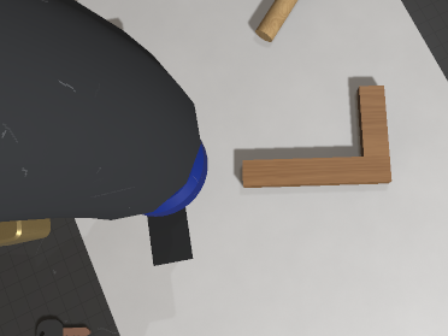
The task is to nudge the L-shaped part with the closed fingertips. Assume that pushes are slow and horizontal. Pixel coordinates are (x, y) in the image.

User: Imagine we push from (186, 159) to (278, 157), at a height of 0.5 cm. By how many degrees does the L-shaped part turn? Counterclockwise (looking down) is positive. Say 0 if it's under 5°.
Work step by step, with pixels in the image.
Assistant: In the image, it goes mostly right.
The center of mass is at (335, 155).
The push's line passes through the center of mass.
Pushing right, through the center of mass, slides it with almost no turn.
Answer: 0
